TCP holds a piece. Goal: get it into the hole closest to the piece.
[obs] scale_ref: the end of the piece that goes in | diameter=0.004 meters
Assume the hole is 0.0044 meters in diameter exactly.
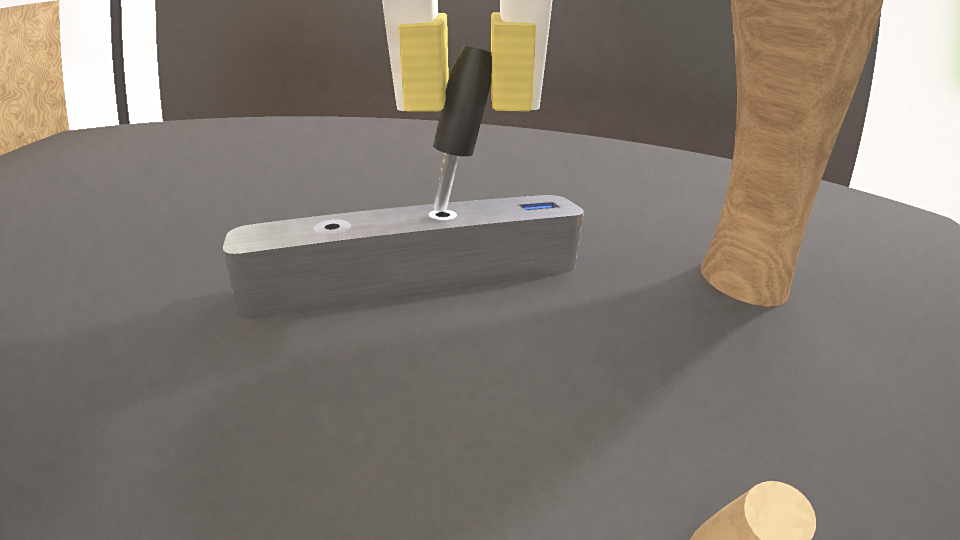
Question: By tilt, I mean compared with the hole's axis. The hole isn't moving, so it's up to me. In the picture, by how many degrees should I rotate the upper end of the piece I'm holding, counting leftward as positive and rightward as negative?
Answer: 11°

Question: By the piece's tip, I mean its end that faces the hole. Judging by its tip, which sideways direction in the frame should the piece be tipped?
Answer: Right

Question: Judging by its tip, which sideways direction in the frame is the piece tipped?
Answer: Left

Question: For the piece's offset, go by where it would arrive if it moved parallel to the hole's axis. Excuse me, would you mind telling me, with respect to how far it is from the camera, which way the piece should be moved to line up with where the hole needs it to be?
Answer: Farther from the camera

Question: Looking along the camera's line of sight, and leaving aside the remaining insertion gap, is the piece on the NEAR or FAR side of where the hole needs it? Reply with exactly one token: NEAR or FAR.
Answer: NEAR

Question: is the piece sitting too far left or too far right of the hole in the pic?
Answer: too far left

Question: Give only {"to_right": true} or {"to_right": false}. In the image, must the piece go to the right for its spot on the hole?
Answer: {"to_right": true}

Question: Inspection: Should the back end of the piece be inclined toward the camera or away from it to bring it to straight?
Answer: The back end should be inclined 2° away from the camera.
